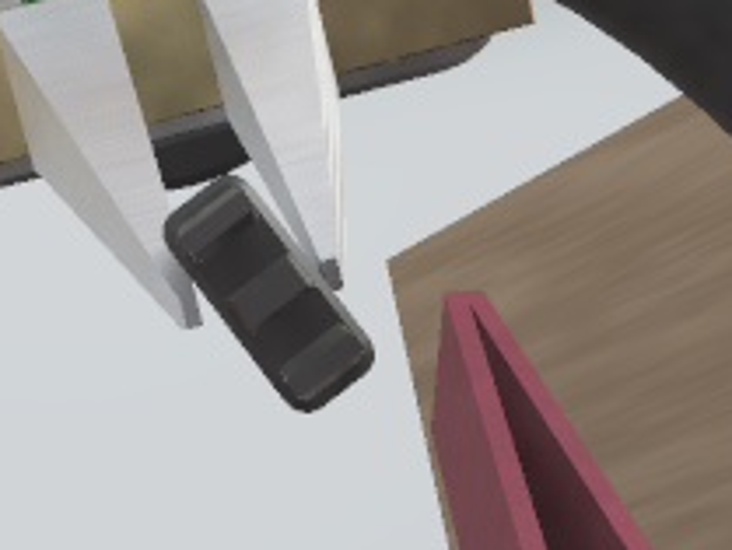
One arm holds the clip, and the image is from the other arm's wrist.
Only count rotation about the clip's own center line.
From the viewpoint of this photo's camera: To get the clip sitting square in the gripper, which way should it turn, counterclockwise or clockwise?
Clockwise

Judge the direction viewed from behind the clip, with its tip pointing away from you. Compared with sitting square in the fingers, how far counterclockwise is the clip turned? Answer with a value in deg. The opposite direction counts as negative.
-23

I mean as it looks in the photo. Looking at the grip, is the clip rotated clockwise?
No

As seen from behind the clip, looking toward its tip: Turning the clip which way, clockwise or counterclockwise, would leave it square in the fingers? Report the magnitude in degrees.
Counterclockwise, 23°
